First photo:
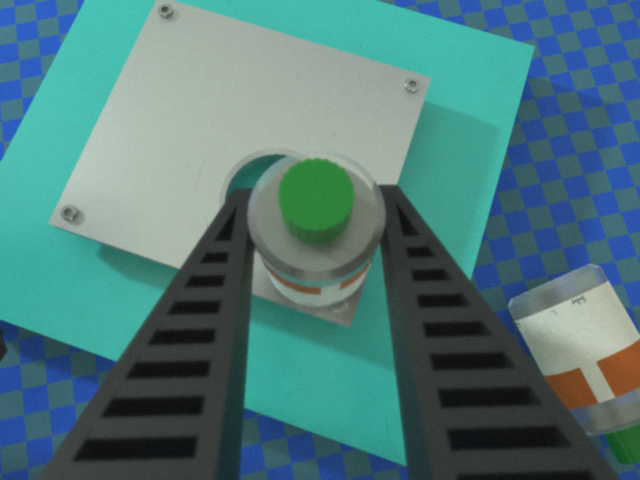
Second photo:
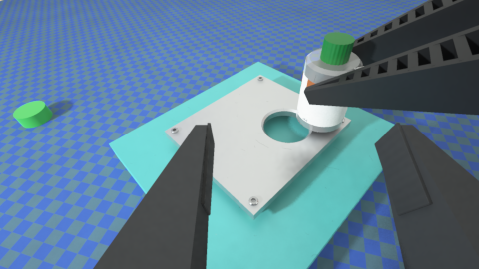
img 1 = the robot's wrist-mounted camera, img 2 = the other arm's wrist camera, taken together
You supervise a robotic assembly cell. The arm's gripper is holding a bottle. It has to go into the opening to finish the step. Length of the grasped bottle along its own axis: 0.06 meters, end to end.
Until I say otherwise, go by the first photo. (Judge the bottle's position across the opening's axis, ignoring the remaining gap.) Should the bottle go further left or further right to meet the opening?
left

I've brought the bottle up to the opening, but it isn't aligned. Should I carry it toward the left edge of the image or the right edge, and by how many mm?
The left edge, 10.4 mm

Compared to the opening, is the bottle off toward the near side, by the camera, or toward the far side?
Toward the near side, 21.5 mm.
